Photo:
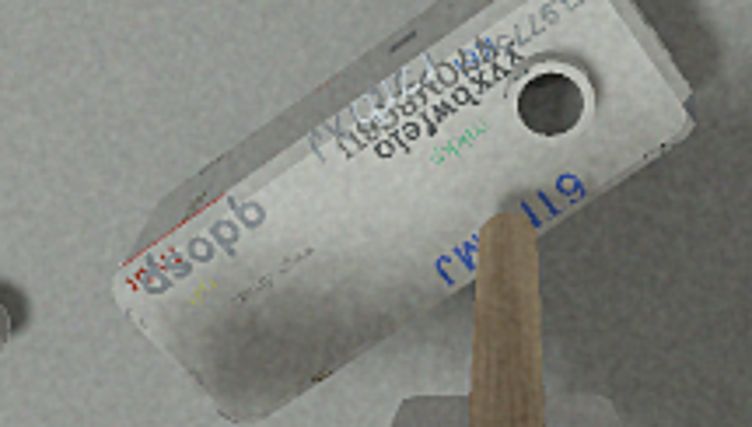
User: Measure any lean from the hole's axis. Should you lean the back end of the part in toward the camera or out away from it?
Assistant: toward
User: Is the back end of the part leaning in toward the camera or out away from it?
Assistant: away
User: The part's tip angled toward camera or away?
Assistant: toward
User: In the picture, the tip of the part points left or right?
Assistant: right
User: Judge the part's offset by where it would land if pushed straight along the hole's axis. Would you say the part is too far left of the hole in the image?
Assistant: Yes
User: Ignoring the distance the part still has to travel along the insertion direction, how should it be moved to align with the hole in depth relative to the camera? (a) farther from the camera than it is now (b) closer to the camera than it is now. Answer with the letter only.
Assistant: b
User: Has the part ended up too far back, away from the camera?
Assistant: Yes
